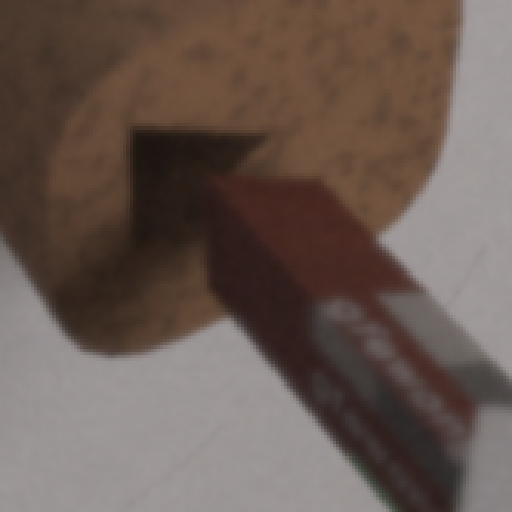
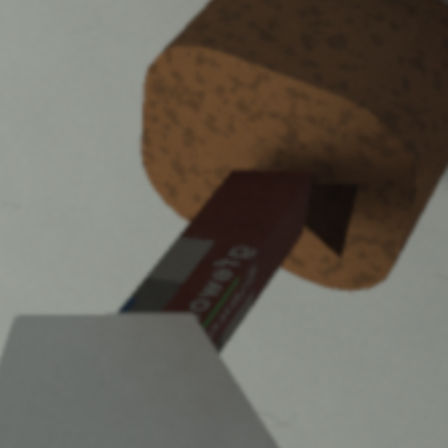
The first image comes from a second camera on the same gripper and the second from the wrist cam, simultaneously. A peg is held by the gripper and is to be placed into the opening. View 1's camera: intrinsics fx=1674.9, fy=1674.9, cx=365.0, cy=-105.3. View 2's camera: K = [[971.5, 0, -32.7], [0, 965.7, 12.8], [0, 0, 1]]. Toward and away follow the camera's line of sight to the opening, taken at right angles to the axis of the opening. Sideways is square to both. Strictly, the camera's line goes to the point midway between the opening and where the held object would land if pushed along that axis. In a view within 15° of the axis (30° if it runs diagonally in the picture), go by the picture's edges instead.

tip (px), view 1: x=244, y=214
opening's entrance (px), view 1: x=178, y=174
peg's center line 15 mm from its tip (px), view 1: x=382, y=370
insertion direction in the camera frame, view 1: [-0.56, -0.53, 0.64]
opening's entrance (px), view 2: x=318, y=209
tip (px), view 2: x=282, y=192
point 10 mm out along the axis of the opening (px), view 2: x=279, y=269
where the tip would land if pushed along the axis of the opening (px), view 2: x=292, y=177
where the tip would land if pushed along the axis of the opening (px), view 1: x=223, y=187
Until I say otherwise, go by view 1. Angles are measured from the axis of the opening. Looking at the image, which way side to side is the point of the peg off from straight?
Left
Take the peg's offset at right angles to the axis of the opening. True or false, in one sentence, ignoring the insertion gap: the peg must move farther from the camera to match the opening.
False, it must not move farther from the camera.
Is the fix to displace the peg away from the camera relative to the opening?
No
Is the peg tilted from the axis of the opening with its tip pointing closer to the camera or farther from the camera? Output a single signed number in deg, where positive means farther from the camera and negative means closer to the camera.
+0.7
